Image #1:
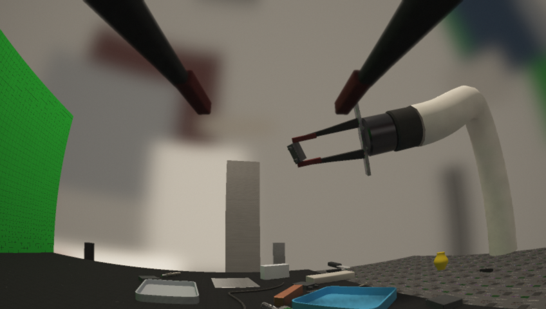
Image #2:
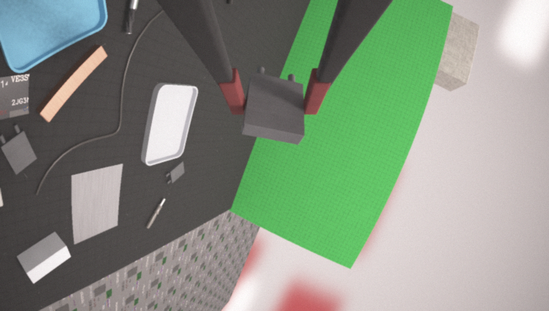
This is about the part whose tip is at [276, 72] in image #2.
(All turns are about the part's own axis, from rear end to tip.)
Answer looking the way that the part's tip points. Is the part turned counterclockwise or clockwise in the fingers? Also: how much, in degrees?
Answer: 16° clockwise

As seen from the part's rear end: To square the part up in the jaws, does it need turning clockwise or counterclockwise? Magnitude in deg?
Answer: 16° counterclockwise

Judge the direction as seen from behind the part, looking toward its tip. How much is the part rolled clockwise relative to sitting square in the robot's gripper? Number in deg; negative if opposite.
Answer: +16

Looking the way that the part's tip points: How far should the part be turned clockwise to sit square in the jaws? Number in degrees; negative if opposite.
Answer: -16
